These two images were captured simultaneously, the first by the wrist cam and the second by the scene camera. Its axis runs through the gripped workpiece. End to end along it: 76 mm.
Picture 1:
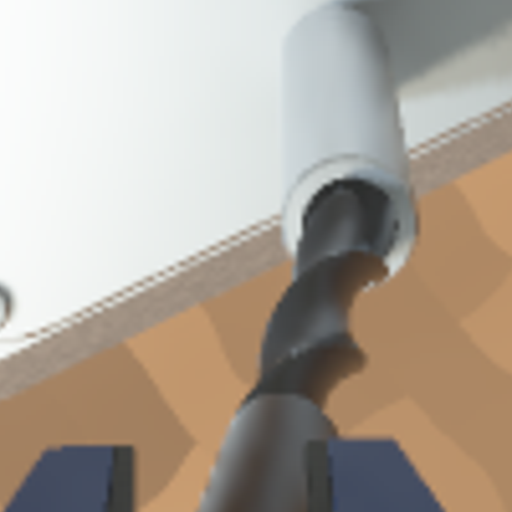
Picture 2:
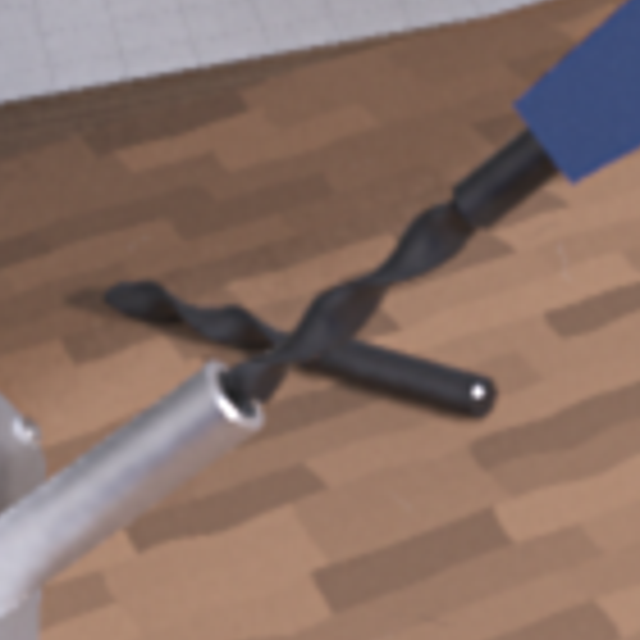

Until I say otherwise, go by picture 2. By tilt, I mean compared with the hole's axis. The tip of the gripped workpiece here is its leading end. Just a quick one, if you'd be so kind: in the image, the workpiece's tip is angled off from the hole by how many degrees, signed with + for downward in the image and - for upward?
+2°

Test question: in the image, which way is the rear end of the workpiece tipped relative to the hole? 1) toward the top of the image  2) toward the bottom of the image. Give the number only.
1

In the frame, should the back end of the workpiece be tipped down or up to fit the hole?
down

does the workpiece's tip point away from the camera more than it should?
yes

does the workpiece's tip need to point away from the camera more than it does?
no
